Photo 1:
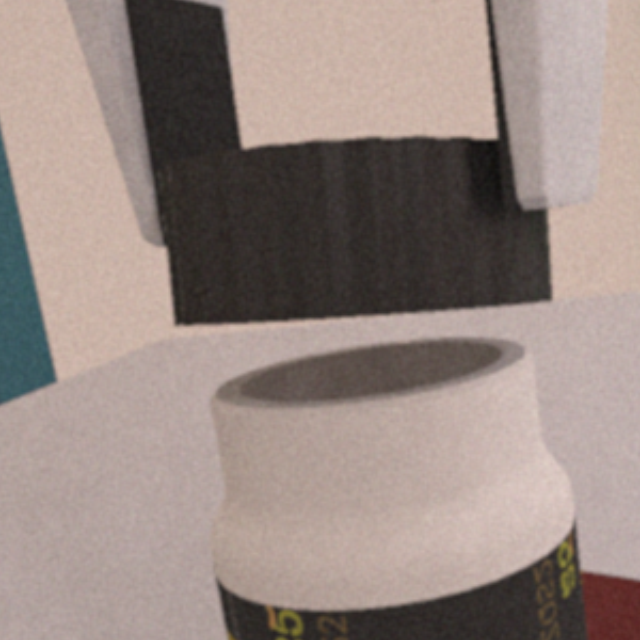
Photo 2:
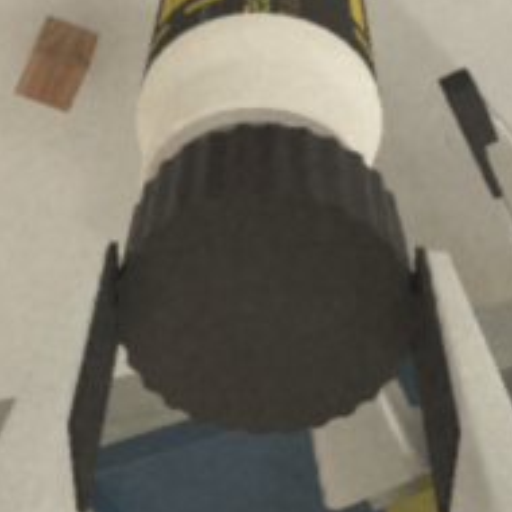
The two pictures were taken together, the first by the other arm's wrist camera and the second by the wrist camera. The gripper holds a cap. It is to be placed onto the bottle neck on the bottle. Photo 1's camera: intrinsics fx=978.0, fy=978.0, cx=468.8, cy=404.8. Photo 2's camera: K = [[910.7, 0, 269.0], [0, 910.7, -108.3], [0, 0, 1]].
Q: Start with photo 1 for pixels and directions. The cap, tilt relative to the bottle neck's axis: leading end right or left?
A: left
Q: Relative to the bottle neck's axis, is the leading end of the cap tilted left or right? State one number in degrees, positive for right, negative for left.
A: -4.0
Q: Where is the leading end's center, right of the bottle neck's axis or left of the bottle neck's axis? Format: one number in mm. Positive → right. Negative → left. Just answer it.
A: 0
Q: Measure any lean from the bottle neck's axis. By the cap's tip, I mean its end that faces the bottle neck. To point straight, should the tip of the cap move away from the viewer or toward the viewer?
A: away
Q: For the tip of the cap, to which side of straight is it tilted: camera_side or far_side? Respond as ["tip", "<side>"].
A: ["tip", "camera_side"]
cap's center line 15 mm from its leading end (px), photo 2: [265, 306]
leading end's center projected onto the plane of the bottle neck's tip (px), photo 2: [266, 206]
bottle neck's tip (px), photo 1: [372, 368]
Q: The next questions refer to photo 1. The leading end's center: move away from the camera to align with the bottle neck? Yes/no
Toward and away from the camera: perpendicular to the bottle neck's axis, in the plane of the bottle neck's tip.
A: yes
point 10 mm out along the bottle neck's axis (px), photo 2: [255, 241]
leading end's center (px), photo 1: [366, 312]
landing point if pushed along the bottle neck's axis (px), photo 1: [375, 371]
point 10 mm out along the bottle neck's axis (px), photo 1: [360, 290]
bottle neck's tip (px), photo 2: [256, 197]
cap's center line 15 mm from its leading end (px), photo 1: [357, 188]
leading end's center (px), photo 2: [266, 240]
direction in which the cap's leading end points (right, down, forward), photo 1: [0.06, 0.99, 0.12]
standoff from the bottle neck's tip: 8 mm
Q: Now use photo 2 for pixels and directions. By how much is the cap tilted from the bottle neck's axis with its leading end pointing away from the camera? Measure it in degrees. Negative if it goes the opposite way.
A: 7.1
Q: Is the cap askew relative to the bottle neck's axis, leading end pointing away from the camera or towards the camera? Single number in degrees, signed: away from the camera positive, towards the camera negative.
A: 7.1
